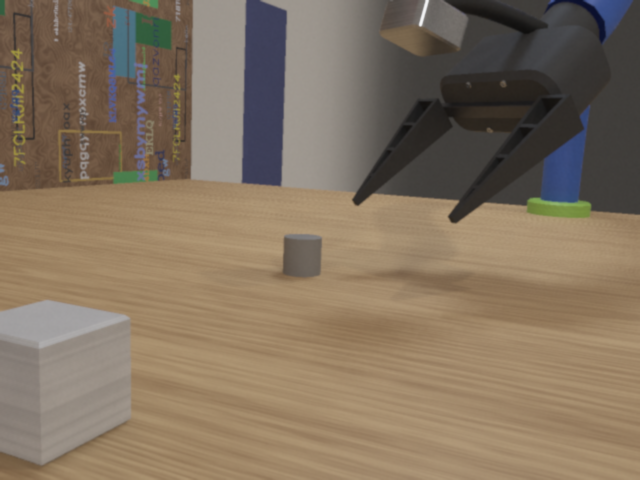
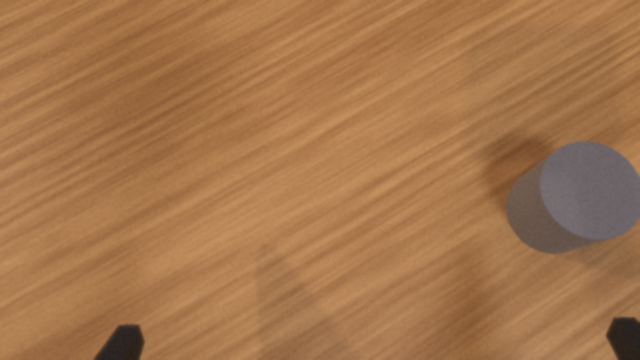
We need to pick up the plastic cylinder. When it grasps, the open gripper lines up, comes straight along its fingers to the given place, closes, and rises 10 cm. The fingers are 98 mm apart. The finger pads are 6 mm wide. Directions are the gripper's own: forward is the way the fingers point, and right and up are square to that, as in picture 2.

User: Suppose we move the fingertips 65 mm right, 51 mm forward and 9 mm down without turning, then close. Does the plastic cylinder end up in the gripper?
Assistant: Yes
